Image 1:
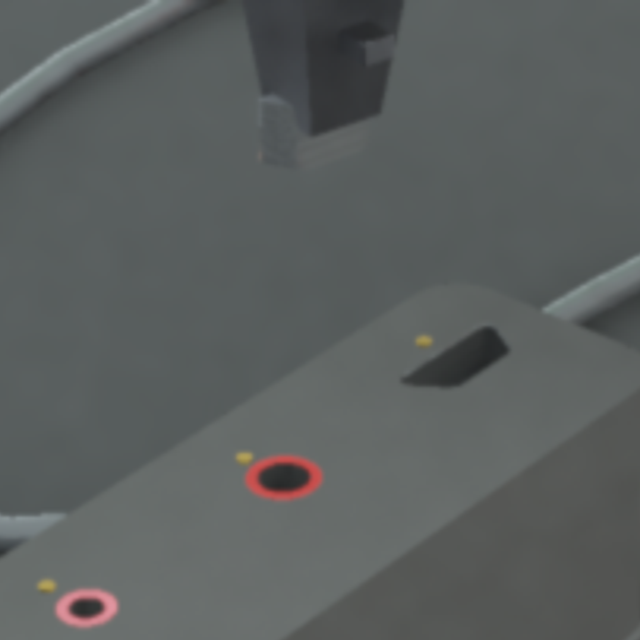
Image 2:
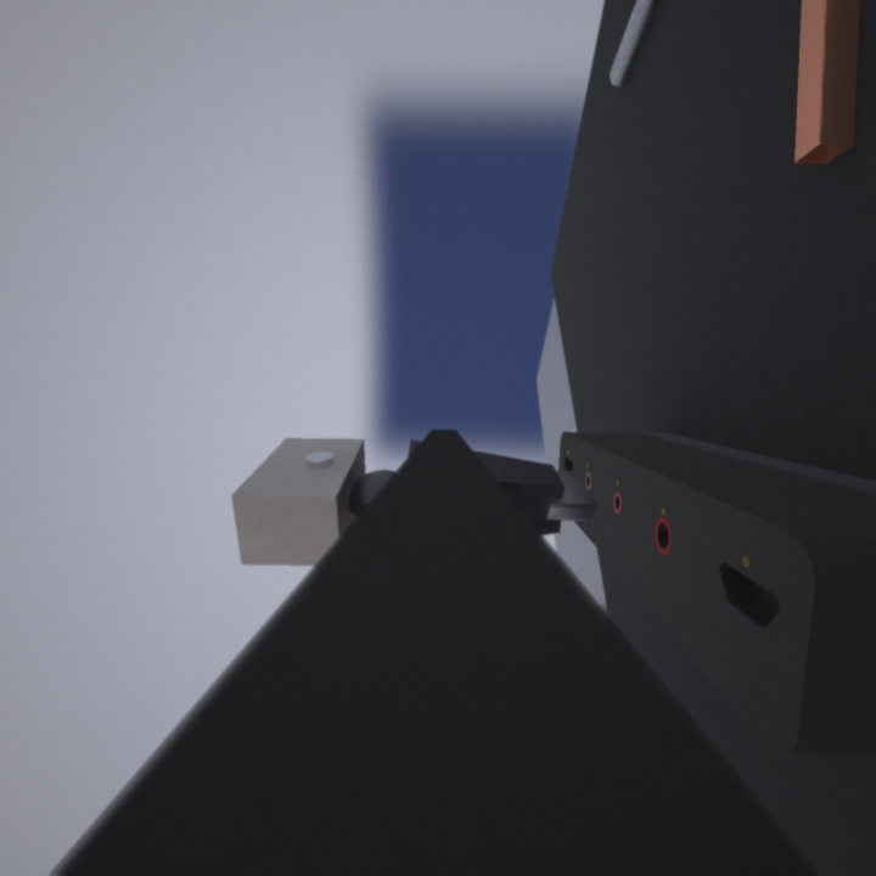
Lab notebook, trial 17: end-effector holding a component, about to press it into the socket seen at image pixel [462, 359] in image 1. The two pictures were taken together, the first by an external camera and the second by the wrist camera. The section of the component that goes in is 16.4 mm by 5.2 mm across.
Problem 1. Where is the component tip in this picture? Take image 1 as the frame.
(322, 152)

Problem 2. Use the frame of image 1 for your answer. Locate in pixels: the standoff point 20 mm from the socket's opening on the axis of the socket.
(461, 224)

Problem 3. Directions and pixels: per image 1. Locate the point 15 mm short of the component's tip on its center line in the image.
(322, 42)

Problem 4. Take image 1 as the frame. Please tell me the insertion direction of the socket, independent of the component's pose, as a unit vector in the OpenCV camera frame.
[0.01, 0.75, 0.66]

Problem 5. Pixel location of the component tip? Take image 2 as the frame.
(584, 497)

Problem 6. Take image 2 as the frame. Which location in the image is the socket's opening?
(744, 596)

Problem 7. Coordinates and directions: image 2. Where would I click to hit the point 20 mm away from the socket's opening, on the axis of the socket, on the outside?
(637, 592)

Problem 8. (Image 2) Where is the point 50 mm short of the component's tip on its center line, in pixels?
(340, 494)

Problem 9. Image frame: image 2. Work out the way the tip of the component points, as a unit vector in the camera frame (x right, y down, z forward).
[1.00, 0.01, -0.01]

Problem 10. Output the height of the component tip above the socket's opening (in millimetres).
28.6 mm

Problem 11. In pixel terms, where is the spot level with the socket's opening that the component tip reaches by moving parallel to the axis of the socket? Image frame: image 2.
(726, 502)

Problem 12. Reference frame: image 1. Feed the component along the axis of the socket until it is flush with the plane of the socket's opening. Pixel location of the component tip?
(329, 347)

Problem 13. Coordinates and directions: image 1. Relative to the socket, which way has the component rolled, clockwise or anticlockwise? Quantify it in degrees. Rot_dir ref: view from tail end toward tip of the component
clockwise, 12.9 degrees

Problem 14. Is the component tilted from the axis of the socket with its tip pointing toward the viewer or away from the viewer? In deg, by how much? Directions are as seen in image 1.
toward, 0.6 degrees

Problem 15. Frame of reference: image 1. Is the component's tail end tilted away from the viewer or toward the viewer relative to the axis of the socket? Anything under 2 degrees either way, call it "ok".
ok

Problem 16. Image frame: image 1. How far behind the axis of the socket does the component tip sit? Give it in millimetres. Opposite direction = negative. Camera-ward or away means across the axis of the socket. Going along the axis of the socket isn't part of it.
3.7

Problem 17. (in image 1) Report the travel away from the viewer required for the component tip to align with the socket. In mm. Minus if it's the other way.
-3.7

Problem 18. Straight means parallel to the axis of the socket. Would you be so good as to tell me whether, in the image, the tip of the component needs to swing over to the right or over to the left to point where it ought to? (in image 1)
It needs to swing 1.6° over to the right.

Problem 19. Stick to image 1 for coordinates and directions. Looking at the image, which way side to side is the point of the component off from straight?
Left

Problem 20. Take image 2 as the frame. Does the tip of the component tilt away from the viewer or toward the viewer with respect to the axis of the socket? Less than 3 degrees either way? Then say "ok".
ok

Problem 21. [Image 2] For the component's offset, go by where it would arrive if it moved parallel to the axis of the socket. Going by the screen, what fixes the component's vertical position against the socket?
Bring it lower

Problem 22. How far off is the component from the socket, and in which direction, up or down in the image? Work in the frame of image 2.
17.7 mm up
